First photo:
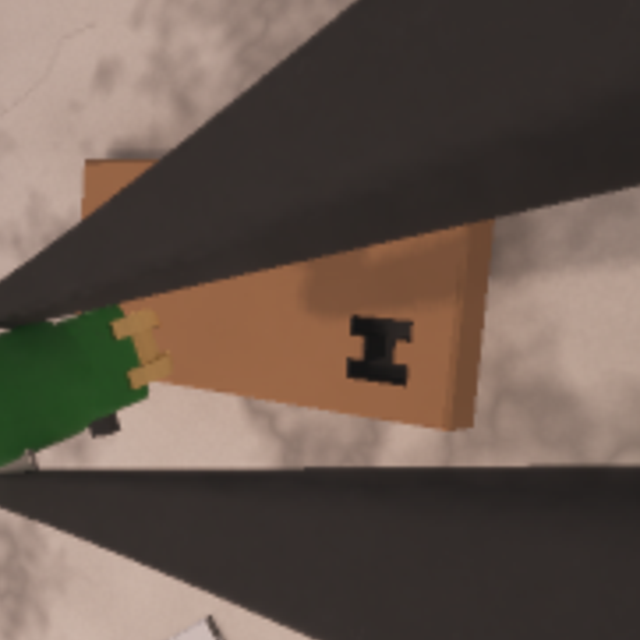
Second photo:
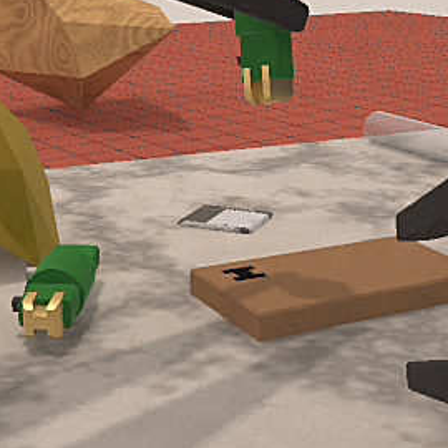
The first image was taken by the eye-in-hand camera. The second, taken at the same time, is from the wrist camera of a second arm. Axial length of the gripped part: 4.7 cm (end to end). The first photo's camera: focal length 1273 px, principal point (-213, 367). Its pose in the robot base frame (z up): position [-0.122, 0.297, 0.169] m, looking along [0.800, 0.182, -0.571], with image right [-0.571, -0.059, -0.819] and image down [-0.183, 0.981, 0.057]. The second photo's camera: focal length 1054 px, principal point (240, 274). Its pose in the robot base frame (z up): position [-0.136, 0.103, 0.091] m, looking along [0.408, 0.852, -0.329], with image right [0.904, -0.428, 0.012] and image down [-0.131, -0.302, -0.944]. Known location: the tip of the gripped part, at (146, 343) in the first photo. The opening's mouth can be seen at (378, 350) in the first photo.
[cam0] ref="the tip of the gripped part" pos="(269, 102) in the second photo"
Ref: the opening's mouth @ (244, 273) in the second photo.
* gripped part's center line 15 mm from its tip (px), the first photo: (56, 377)
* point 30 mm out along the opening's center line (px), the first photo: (240, 362)
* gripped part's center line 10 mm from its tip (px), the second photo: (266, 58)
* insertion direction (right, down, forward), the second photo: [-0.01, 0.94, 0.33]
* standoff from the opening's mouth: 41.6 mm
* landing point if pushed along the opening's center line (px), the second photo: (266, 273)
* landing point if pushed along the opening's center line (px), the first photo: (346, 329)
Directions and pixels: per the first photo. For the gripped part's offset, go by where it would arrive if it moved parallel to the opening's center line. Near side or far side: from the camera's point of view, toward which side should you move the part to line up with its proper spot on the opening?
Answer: Near side
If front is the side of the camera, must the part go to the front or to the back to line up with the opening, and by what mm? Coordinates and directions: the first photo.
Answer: To the front, 4.4 mm.
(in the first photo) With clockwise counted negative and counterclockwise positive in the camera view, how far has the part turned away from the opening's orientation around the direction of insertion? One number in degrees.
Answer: +17.8°
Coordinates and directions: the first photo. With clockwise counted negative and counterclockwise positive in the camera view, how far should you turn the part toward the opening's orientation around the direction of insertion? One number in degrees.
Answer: -17.8°
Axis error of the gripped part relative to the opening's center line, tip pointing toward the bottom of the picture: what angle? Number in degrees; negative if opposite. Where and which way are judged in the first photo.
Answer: -12.0
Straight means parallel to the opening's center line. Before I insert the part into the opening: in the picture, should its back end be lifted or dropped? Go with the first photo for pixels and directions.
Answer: Lifted
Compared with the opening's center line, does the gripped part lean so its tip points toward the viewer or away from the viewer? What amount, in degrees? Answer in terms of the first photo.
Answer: 3.7° toward
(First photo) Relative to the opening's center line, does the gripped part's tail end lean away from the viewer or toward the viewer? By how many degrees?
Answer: 3.7° away
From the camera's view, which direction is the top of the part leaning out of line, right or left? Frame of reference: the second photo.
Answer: Left
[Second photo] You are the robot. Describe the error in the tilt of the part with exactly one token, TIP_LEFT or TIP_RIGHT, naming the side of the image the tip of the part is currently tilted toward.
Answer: TIP_RIGHT
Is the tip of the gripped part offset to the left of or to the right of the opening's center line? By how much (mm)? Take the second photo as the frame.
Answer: 5.4 mm right
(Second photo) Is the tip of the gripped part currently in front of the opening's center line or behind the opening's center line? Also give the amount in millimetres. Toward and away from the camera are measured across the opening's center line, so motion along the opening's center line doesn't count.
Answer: 0.4 mm behind
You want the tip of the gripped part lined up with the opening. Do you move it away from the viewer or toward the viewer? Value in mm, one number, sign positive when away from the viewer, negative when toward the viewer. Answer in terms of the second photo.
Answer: -0.4
